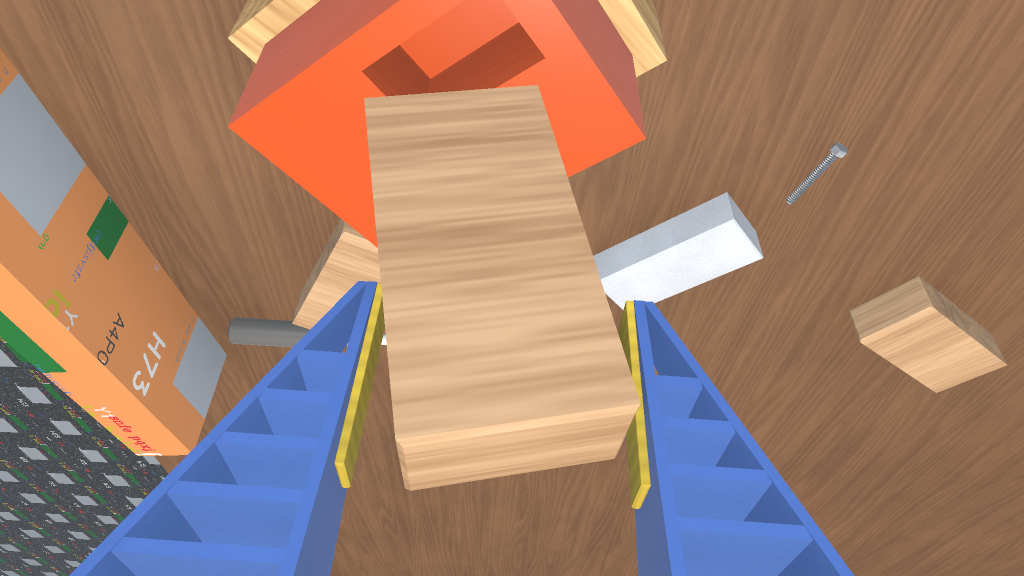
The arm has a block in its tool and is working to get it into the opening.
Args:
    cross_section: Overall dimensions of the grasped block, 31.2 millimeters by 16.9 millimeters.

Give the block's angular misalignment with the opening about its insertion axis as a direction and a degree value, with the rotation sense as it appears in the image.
clockwise 38 deg
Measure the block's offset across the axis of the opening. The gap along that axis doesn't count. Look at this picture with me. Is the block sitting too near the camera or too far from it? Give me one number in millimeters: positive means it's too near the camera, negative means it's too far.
+0.7 mm
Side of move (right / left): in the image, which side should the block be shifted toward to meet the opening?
Left
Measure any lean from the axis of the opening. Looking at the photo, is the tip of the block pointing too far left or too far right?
It's pointing too far left.
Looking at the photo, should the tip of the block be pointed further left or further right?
It should be pointed further right.
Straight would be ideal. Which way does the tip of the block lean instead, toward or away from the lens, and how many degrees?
Toward the lens, 2°
